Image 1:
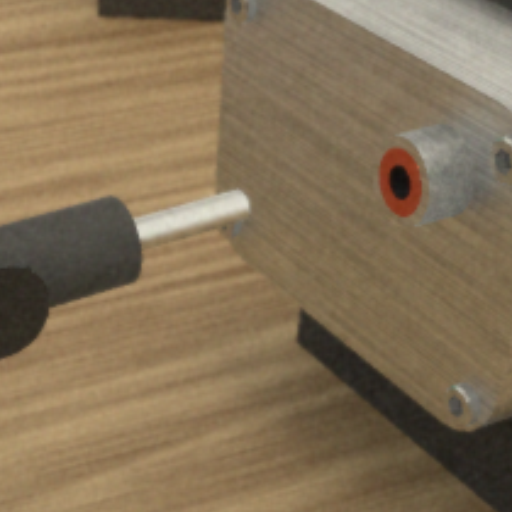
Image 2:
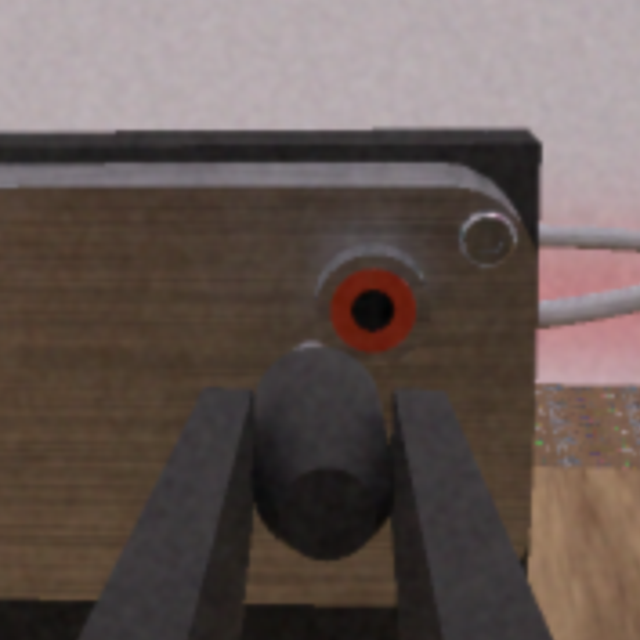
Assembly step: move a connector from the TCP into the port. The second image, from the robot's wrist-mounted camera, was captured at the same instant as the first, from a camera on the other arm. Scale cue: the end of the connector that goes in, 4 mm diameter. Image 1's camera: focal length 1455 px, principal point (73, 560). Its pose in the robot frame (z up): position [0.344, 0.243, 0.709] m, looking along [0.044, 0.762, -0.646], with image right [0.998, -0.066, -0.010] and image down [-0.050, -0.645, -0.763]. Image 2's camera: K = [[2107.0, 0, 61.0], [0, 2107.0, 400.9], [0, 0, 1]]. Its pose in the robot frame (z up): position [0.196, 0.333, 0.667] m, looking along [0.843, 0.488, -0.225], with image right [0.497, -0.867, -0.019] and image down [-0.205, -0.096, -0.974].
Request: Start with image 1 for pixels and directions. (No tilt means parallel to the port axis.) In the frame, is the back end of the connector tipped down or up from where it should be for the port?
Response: down

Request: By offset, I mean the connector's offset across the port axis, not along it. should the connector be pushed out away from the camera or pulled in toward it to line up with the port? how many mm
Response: pulled in toward the camera, 5.9 mm

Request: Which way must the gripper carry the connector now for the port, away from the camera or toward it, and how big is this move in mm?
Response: Toward the camera, 5.9 mm.
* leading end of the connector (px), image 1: (244, 204)
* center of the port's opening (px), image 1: (400, 182)
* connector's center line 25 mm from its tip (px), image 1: (68, 254)
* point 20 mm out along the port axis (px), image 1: (266, 216)
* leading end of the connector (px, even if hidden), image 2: (311, 360)
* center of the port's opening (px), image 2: (372, 310)
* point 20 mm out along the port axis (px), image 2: (378, 349)
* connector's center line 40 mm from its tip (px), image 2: (323, 479)
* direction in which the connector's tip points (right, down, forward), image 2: [0.09, -0.24, 0.97]
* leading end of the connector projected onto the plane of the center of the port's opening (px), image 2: (312, 321)
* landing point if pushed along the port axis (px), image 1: (370, 172)
